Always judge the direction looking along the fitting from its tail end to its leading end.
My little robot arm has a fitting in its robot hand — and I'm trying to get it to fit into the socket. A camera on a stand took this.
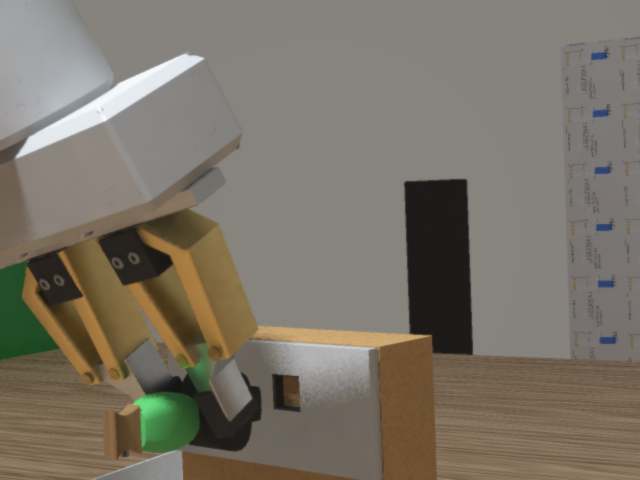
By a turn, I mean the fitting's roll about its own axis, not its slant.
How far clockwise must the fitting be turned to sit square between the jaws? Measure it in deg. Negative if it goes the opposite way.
-11
